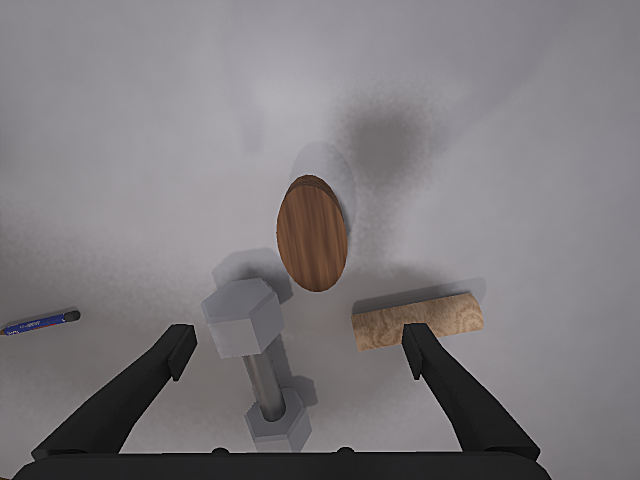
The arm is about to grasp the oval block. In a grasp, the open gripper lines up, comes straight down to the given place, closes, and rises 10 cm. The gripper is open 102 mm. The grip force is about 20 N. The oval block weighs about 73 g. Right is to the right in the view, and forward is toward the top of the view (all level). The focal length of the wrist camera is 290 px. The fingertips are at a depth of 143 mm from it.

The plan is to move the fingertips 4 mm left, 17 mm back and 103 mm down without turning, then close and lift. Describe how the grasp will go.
It's held firmly, and lifts cleanly.
